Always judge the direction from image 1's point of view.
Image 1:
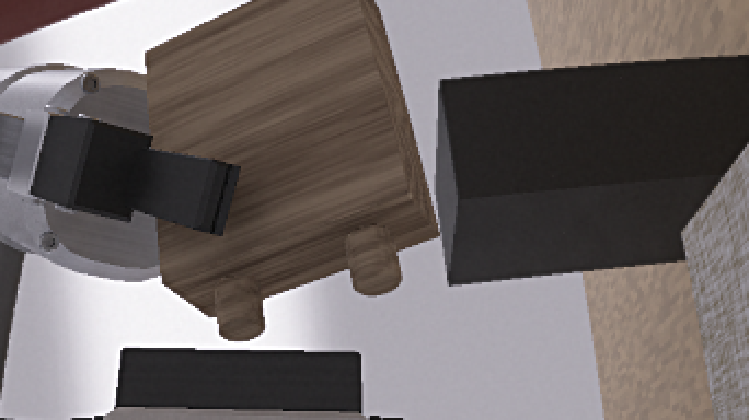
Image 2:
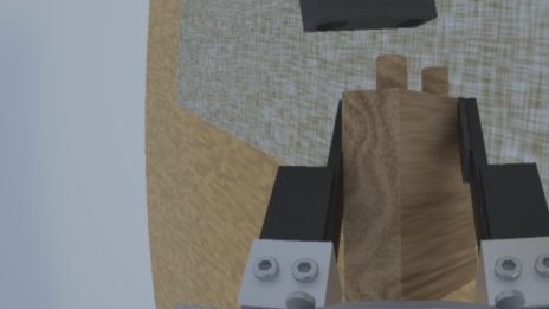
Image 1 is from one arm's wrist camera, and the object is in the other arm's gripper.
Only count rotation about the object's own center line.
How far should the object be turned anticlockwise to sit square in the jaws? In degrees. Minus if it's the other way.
29
